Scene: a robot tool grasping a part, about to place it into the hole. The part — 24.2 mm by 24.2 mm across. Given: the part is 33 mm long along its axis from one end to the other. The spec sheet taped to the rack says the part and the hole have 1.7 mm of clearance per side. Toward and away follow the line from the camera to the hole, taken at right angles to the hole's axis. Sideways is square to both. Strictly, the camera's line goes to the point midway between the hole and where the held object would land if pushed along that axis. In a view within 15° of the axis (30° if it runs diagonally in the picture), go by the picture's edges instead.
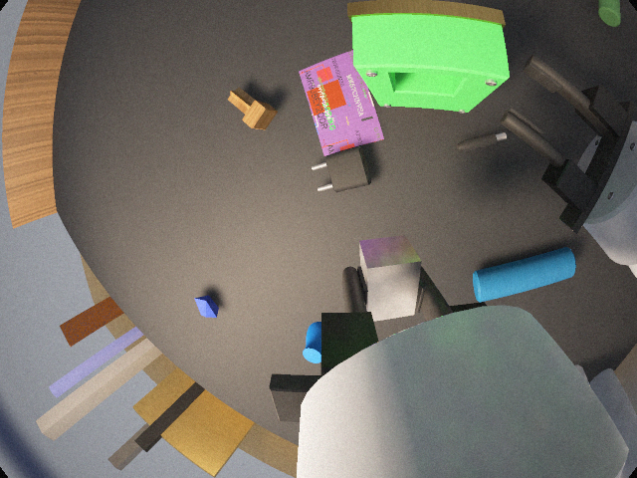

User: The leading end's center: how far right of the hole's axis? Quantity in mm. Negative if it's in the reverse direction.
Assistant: -13
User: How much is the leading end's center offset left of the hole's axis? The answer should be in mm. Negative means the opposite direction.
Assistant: +13
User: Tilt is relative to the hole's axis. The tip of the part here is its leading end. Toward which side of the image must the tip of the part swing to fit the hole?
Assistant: Right
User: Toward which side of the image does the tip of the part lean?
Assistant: Left
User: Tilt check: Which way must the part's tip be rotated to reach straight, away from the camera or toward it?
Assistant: The tip must be rotated 11° away from the camera.
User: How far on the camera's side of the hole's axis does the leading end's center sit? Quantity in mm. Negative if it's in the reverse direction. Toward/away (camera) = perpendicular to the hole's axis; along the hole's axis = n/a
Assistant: -1
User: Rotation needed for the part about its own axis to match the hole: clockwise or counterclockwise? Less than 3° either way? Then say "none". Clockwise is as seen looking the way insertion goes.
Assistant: Counterclockwise
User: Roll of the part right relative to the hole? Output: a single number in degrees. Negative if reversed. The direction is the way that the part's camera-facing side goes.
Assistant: +20
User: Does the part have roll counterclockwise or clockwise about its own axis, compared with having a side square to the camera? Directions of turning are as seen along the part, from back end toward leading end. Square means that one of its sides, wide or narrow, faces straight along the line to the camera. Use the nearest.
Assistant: Clockwise
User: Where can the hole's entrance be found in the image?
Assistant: (426, 85)
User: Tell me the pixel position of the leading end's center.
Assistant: (388, 250)
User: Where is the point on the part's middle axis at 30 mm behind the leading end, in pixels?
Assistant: (386, 298)
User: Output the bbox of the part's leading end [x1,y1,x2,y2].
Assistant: [359, 235, 421, 268]
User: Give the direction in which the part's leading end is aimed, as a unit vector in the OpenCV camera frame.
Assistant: [-0.14, -0.87, -0.47]
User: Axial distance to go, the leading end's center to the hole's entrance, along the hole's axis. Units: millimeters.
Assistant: 74 mm
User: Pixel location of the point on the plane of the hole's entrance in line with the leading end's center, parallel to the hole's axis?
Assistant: (394, 84)
